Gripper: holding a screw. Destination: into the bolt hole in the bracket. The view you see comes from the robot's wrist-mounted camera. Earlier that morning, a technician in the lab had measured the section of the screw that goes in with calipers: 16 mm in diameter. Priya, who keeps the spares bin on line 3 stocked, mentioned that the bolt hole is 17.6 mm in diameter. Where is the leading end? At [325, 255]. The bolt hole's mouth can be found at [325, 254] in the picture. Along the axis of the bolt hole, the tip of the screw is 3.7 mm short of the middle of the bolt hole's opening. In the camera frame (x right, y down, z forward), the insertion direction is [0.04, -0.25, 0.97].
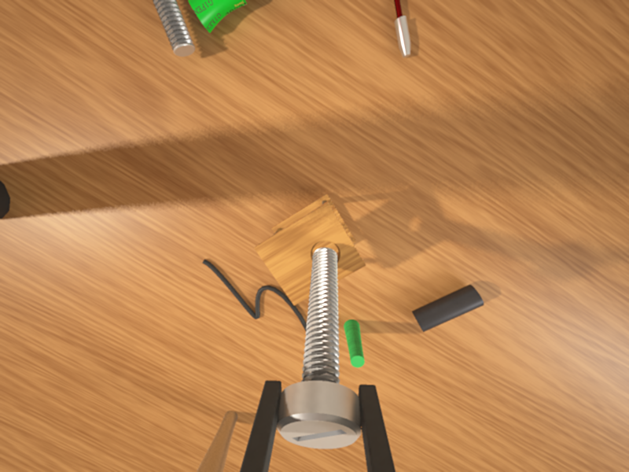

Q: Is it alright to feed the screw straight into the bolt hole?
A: No. Tilt the screw's rear end 22° towards the camera, pivoting on its leading end. Then slide it straight in.
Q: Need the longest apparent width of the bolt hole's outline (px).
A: 27
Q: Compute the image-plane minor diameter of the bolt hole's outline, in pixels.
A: 25
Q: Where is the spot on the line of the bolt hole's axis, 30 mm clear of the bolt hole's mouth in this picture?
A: [325, 271]
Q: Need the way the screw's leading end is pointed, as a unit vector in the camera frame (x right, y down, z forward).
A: [0.06, -0.60, 0.80]
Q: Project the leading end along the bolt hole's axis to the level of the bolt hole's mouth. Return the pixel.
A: [325, 254]
